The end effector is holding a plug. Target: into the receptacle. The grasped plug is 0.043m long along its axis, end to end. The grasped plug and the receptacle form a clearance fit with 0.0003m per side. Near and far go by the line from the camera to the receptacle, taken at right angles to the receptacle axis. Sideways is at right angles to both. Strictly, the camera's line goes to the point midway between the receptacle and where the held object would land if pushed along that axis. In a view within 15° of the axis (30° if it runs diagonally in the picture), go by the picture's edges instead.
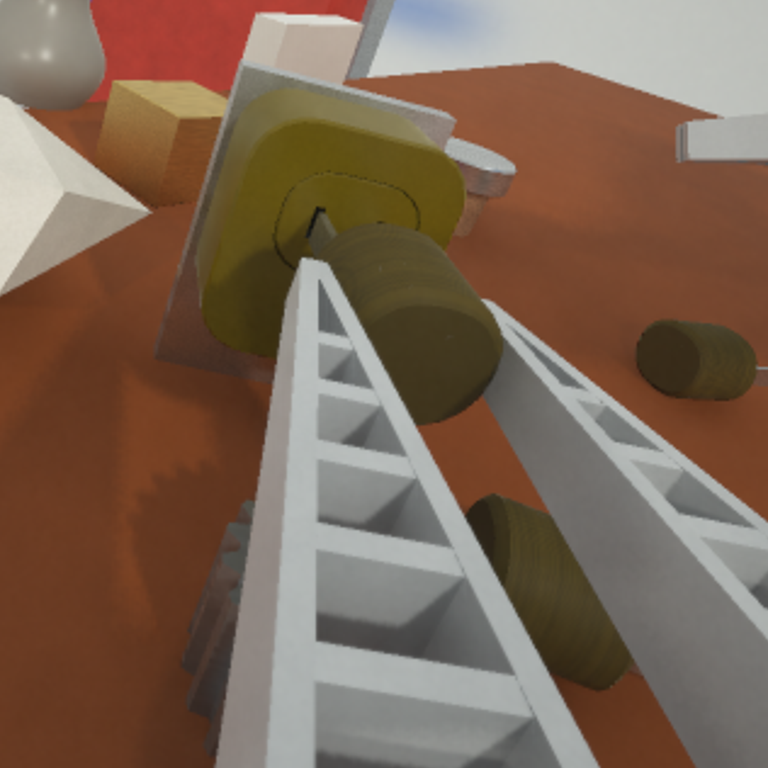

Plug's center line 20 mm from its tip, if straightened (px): x=376, y=285
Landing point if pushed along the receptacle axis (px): x=346, y=230
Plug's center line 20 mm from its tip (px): x=376, y=285
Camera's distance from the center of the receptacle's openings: 15.0 cm
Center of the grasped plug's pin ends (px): x=348, y=234
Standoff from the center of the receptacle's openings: 2 mm
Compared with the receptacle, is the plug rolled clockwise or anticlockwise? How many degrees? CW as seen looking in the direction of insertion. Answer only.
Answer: 0 degrees
